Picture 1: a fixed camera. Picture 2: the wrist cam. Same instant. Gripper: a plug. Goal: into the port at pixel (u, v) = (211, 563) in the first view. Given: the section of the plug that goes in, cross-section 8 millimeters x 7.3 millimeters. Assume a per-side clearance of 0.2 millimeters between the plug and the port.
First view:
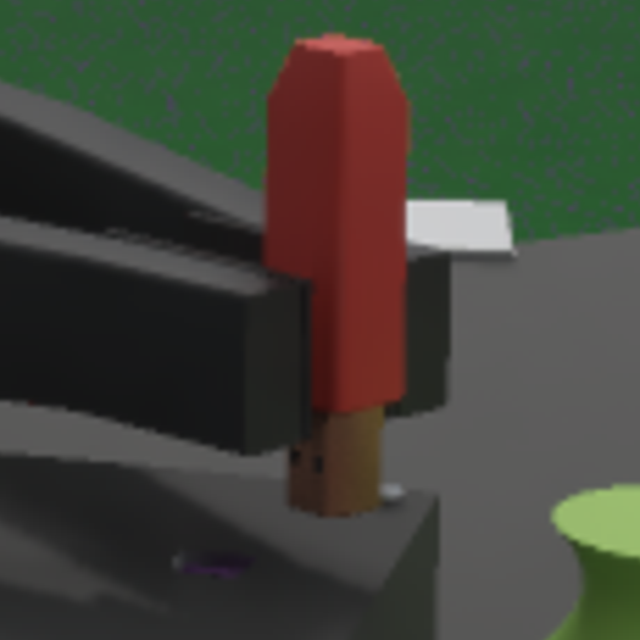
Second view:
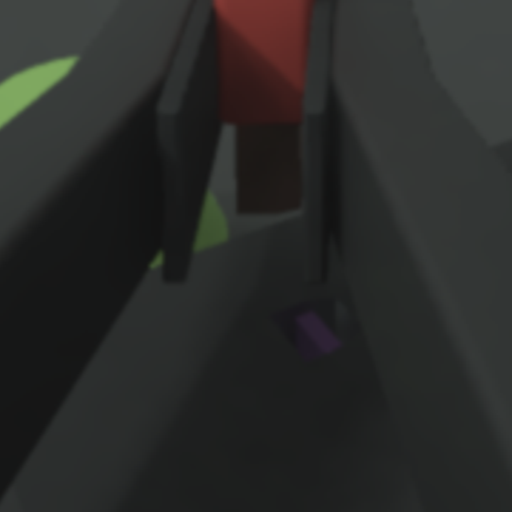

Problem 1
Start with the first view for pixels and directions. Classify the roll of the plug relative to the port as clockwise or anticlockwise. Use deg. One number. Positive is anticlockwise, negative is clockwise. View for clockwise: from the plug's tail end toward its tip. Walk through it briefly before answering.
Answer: Across its tip, its midline runs from [302, 498] to [357, 515]
Matched to the port, that would run from [292, 503] to [366, 510]
So it's rolled about 32° clockwise
=> -32
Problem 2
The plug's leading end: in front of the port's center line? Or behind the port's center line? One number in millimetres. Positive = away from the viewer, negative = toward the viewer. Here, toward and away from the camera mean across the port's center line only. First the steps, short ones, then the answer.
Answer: The first view: tip at [329, 507], port at [211, 563]
The second view: tip at [271, 196], port at [318, 324]
Let g be the gap along the axis, d the offset away from the first view's camera, and s the offset to the right in the first view
s ≈ 12.5 mm
In the first view it looks 6.3 mm out along the axis: 0.95 g + 0.3 d = 6.3
In the second view it looks -5.4 mm across the axis (right is positive): -0.75 d - 0.66 s = -5.4
Solving: g = 7.8 mm, d = -3.8 mm
=> -3.8
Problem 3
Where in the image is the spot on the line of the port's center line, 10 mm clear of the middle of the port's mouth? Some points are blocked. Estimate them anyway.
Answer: [213, 473]
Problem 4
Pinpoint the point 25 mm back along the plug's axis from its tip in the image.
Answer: [334, 278]
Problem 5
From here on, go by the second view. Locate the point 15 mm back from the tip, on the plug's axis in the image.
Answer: [269, 76]
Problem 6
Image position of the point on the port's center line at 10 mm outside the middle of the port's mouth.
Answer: [317, 240]
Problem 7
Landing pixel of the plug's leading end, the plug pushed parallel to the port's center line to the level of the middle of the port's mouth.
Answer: [272, 257]
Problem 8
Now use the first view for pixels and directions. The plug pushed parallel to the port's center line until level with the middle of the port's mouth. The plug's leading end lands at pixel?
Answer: [328, 578]
